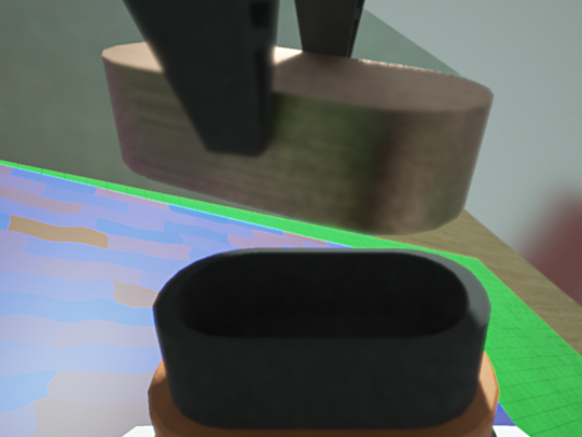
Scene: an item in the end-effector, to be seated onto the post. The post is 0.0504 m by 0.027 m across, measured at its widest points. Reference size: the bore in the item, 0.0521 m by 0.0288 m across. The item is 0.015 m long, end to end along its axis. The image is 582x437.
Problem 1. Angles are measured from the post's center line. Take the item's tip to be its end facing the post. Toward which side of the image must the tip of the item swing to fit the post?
Right

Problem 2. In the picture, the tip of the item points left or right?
left

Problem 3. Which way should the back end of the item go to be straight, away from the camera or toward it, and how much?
Away from the camera, 7 degrees.

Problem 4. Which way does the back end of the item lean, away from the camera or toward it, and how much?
Toward the camera, 7 degrees.

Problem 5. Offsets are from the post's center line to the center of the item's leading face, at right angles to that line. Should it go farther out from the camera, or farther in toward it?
Farther in toward the camera, 9.9 mm.

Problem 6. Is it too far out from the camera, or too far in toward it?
Too far out from the camera, 9.9 mm.

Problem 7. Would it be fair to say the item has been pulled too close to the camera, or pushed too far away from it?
pushed

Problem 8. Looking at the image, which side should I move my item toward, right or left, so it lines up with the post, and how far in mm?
Right, 4.1 mm

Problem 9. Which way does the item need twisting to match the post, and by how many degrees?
Counterclockwise, 20°

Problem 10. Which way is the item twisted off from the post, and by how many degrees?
Clockwise, 20°

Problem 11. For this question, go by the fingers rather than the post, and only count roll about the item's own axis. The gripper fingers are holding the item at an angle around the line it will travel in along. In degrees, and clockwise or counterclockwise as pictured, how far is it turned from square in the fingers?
5 degrees, clockwise
